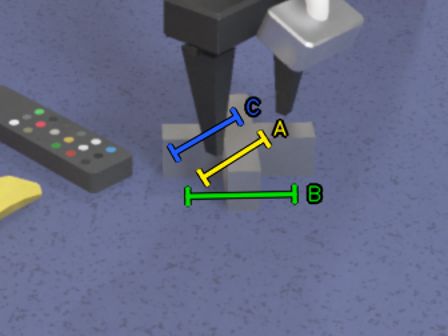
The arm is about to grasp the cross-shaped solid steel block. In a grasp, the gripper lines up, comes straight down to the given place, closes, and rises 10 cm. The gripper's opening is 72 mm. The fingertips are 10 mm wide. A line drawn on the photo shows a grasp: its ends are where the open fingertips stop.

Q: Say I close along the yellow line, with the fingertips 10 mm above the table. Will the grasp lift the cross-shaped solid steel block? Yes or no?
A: Yes
